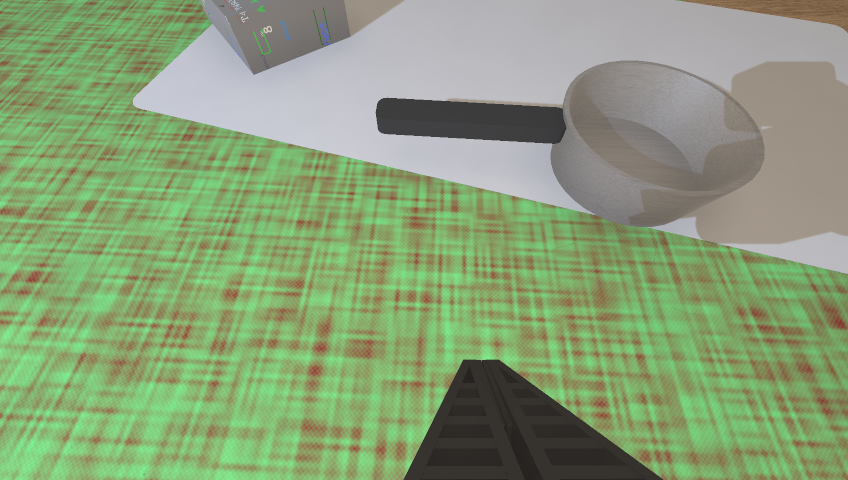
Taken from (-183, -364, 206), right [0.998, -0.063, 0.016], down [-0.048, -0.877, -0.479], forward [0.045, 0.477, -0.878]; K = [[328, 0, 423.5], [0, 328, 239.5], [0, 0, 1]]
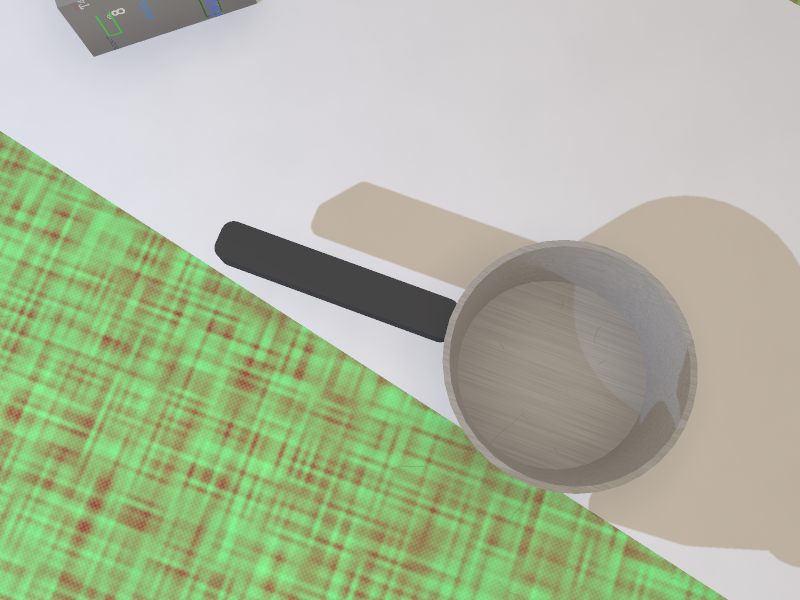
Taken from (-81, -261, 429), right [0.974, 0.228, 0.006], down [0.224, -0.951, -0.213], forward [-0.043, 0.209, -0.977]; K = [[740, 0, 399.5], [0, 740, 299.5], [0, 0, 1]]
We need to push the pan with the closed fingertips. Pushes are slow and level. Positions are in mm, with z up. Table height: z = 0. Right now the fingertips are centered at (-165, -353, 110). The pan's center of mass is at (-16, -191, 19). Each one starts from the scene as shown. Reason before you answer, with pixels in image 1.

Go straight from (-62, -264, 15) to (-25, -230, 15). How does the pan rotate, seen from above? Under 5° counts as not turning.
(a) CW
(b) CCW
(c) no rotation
Center of mass: (620, 149)
Path: (589, 237) to (624, 194)
Looking along the push, its line passes 22 mm right of the center of mass.
Pushing on the right turns it counterclockwise.
Answer: b

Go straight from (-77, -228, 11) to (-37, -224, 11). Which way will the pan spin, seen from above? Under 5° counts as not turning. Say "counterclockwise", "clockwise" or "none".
Center of mass: (620, 149)
Path: (551, 197) to (602, 191)
Looking along the push, its line passes 31 mm right of the center of mass.
Pushing on the right turns it counterclockwise.
Answer: counterclockwise
